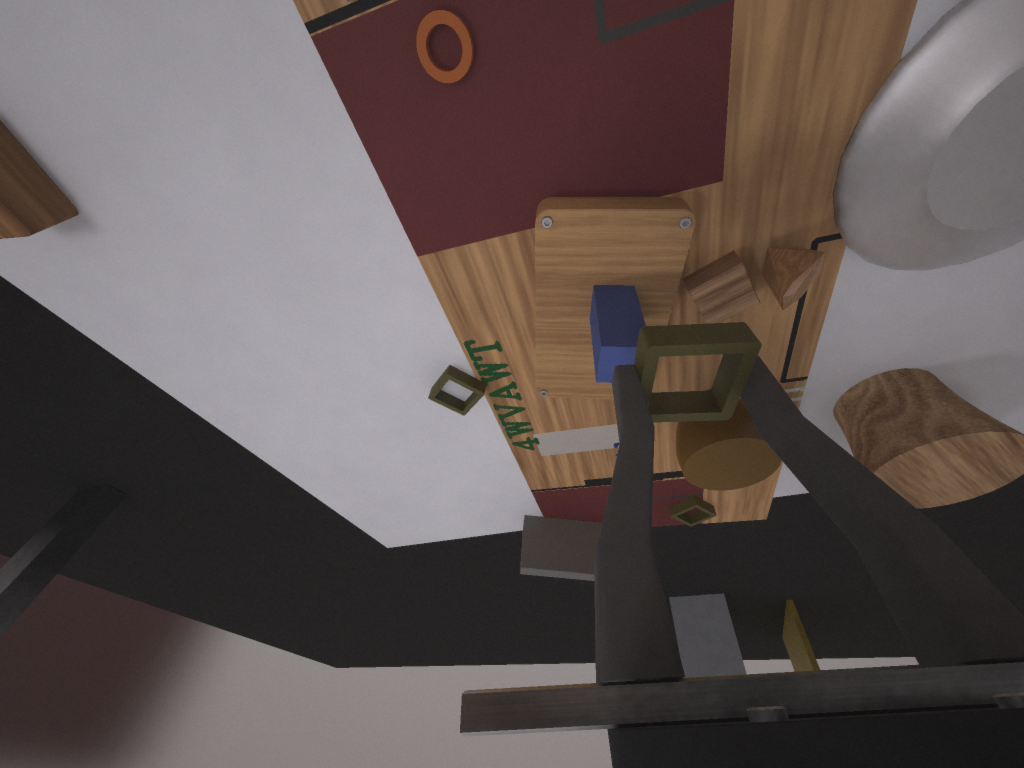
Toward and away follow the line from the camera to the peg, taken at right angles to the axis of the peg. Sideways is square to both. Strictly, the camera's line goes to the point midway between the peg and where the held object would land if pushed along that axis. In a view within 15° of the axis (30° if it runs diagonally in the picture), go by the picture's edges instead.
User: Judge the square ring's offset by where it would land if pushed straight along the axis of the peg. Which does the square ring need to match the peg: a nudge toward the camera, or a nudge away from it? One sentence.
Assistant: It needs a nudge away from the camera.
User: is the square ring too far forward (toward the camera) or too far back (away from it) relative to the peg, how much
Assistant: too far forward, 28.0 mm
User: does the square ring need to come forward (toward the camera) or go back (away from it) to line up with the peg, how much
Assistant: back, 28.0 mm
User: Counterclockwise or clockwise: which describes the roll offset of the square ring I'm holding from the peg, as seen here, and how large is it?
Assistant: Counterclockwise, 2°.
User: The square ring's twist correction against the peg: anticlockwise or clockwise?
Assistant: The twist correction is clockwise.
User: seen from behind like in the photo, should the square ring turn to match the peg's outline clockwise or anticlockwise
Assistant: clockwise
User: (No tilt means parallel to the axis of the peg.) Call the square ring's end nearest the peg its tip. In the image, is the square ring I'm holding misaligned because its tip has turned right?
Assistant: No
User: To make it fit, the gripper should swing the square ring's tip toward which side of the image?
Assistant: Right
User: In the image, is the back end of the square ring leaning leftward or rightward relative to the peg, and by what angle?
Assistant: Rightward, 4°
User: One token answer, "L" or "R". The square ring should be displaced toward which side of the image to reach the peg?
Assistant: L
